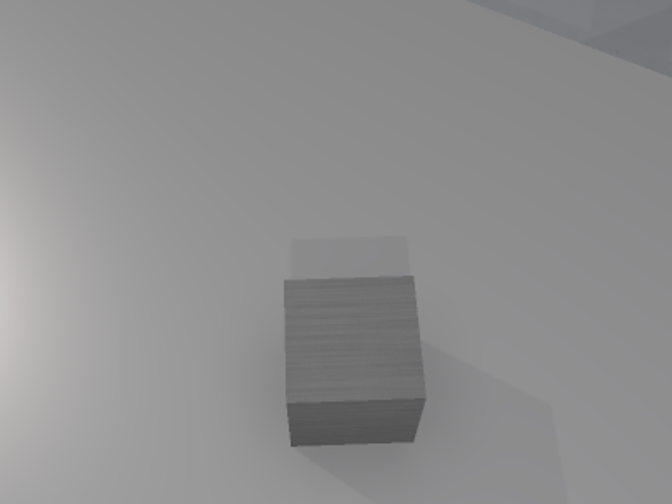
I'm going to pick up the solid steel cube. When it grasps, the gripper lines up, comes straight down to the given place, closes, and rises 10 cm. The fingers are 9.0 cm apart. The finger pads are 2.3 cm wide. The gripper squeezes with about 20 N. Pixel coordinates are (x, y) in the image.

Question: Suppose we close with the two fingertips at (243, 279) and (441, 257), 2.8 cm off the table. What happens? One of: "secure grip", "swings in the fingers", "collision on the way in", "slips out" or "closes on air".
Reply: closes on air
